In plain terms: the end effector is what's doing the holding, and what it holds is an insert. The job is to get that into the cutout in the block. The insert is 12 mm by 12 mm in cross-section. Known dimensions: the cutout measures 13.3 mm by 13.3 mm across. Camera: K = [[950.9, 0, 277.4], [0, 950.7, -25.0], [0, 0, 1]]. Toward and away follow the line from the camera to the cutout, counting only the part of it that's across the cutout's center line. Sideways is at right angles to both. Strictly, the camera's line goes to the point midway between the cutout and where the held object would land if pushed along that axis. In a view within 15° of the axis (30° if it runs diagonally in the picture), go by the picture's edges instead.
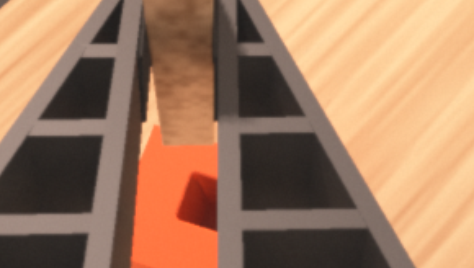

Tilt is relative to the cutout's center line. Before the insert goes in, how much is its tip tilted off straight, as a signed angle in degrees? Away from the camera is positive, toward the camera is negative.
-2°
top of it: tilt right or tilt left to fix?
left
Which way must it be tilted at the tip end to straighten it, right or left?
right
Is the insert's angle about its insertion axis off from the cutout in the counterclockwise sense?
Yes.
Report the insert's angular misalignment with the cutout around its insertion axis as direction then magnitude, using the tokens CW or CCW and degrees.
CCW 20
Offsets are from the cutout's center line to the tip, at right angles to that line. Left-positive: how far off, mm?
-5.1 mm
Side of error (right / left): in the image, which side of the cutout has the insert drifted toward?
Right
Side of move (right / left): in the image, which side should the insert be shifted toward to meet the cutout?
Left
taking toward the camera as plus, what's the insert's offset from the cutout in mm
-5.2 mm
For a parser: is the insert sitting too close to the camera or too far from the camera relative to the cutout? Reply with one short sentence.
It is too far from the camera.
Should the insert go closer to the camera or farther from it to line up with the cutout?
Closer
